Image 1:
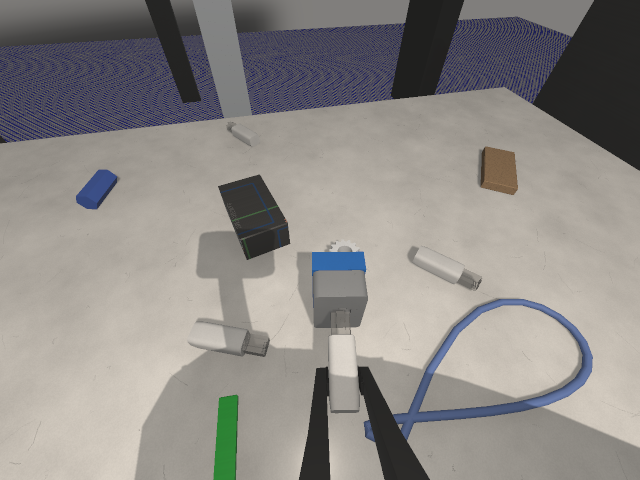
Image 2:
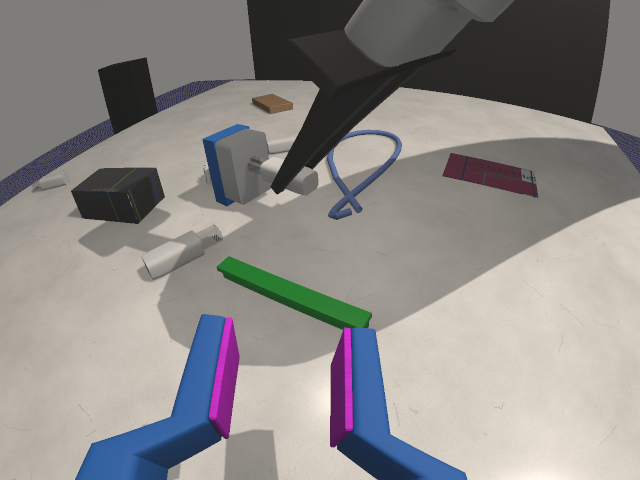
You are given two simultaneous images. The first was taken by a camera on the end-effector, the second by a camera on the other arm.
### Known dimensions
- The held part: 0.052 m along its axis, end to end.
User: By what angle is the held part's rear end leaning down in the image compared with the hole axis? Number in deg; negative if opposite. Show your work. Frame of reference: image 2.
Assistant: Tip at (254, 163)
50 mm back along its center line: (307, 182)
If it were straight, that would be at (308, 180)
The difference has a component of 1.8 px down in the image
At about 1.6 px/mm, that's 1.8 / 1.6 = 1.1 mm
Its rear end leans asin(1.1 / 50) = 1° that way, so its tip points up in the image
Answer: 1
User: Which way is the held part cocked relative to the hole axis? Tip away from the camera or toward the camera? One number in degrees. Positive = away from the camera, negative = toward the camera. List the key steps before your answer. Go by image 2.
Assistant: Tip at (254, 163)
50 mm back along its center line: (307, 182)
If it were straight, that would be at (308, 180)
The difference has a component of 0.1 px toward the camera
At about 0.95 px/mm, that's 0.1 / 0.95 = 0.1 mm
Its rear end leans asin(0.1 / 50) = 0° that way
Answer: 0
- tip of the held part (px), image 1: (339, 314)
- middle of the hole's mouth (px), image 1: (341, 311)
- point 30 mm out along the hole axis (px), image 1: (345, 361)
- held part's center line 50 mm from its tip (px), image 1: (344, 406)
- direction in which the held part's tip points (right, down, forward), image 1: [-0.01, -0.78, 0.63]
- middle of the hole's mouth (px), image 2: (254, 163)
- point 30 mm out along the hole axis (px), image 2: (284, 173)
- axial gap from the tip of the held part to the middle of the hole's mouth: 2.0 mm
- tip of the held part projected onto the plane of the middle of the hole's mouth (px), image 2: (252, 162)
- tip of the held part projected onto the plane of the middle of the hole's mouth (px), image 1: (339, 311)
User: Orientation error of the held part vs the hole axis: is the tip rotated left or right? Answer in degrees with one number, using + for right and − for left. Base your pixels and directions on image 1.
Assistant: 1
